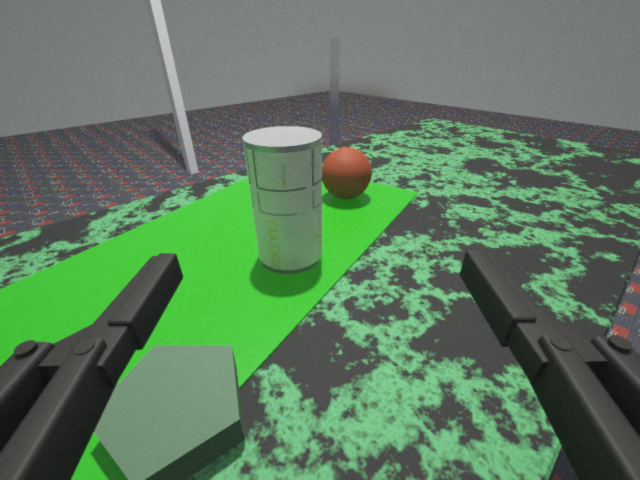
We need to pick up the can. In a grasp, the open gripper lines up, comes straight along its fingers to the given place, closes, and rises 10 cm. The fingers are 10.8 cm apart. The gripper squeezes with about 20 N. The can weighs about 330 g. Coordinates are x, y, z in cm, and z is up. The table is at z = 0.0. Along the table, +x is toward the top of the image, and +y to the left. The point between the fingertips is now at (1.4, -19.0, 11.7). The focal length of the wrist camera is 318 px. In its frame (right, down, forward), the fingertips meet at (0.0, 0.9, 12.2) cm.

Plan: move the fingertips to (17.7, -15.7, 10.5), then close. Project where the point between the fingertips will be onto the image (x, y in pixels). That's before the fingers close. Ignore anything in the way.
(280, 159)

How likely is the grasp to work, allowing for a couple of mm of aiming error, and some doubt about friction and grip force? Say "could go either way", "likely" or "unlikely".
could go either way

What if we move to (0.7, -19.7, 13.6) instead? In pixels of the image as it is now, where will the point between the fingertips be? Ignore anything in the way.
(340, 230)

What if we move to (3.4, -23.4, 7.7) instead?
(407, 304)

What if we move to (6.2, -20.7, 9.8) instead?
(351, 240)

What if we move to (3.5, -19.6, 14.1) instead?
(334, 183)
